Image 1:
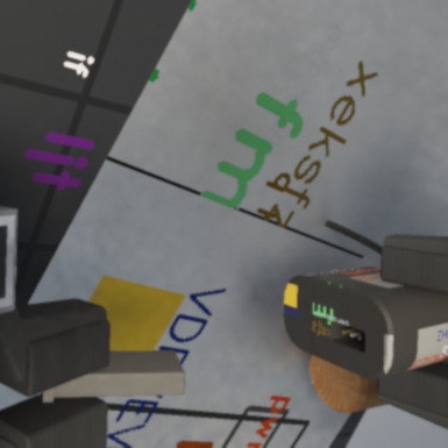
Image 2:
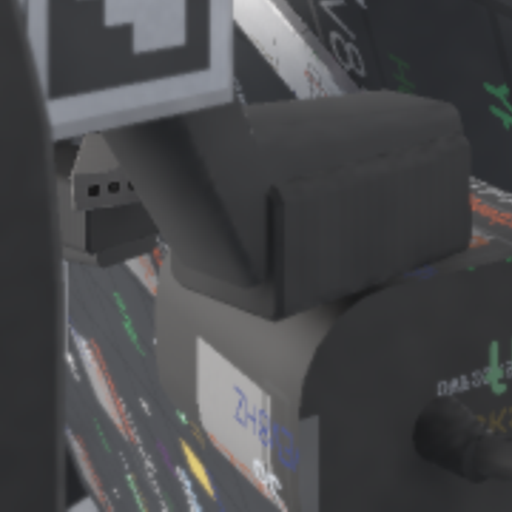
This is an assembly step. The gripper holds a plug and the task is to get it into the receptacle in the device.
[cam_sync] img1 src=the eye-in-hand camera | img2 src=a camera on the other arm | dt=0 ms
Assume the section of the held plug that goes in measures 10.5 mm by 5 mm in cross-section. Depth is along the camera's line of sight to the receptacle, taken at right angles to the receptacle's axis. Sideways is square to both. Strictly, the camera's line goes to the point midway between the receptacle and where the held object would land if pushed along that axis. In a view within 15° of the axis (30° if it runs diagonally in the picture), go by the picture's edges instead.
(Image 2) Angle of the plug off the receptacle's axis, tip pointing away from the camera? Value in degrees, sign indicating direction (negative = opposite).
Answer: -17
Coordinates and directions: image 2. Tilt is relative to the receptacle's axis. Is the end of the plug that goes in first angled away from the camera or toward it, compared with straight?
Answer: toward
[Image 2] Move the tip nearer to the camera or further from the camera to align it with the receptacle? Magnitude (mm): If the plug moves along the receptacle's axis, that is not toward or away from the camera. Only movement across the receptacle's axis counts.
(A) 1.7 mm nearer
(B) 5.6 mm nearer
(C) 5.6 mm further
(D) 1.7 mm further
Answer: A
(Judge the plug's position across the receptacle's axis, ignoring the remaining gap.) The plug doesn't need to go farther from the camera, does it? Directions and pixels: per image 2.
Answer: No, it doesn't.
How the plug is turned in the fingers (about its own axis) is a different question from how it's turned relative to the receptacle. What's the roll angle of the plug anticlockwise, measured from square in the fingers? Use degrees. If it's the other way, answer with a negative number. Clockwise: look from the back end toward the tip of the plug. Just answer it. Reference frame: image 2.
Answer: -5
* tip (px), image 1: (179, 371)
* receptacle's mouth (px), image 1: (347, 336)
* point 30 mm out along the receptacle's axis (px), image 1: (260, 354)
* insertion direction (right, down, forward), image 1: [0.86, 0.03, 0.50]
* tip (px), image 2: (113, 187)
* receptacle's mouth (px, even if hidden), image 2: (275, 310)
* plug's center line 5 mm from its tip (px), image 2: (116, 176)
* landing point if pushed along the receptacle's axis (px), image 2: (291, 313)
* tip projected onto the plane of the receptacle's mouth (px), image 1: (342, 336)
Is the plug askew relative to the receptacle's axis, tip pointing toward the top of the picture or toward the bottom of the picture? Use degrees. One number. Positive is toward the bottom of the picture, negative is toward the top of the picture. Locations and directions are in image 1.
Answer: 10
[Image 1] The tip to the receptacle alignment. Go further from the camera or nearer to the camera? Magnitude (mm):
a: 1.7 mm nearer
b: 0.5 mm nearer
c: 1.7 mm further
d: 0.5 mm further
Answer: a
